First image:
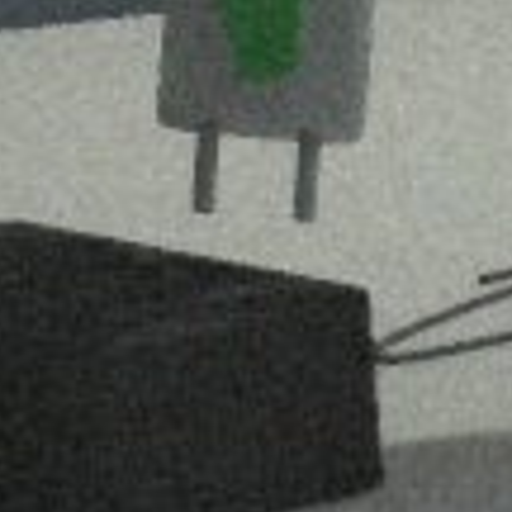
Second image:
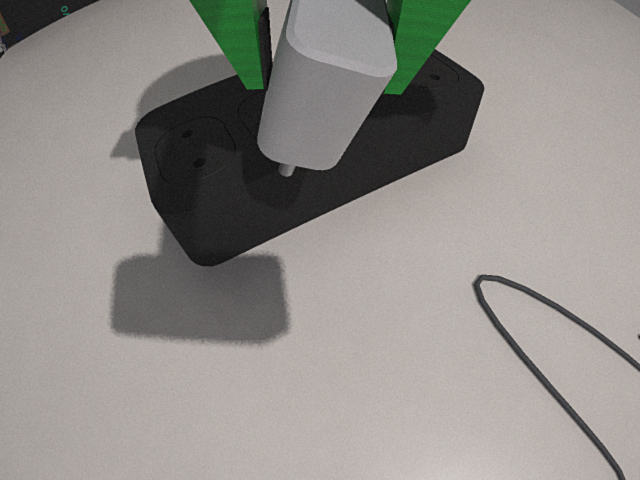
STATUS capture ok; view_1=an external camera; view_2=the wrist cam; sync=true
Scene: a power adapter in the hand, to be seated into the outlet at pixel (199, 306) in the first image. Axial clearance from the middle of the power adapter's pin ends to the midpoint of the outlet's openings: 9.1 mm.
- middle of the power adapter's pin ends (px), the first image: [253, 217]
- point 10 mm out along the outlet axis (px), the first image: [194, 250]
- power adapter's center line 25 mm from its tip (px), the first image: [263, 85]
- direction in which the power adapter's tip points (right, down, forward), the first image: [-0.07, 1.00, -0.07]
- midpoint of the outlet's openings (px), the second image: [192, 147]
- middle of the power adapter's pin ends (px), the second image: [288, 145]
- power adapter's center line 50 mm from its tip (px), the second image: [345, 5]
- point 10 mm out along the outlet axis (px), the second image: [184, 127]
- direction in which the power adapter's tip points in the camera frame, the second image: [-0.28, 0.33, 0.90]
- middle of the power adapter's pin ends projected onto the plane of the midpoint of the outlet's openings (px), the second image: [291, 165]
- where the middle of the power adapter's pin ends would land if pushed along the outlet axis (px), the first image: [257, 265]

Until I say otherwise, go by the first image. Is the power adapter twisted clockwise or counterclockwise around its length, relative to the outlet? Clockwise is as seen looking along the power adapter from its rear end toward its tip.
clockwise

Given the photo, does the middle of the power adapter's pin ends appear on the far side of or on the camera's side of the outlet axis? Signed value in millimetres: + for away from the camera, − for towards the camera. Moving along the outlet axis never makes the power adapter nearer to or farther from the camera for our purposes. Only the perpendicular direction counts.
38

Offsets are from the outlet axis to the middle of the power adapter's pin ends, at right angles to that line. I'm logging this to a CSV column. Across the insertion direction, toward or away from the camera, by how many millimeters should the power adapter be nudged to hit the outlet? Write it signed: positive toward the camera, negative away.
38

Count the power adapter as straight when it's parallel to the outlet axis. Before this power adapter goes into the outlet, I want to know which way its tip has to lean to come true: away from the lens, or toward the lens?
Away from the lens

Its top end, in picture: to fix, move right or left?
left

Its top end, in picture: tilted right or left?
right

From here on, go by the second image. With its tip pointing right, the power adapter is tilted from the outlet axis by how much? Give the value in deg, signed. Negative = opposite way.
-14.7

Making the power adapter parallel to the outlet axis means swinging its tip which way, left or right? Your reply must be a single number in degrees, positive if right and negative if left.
14.7
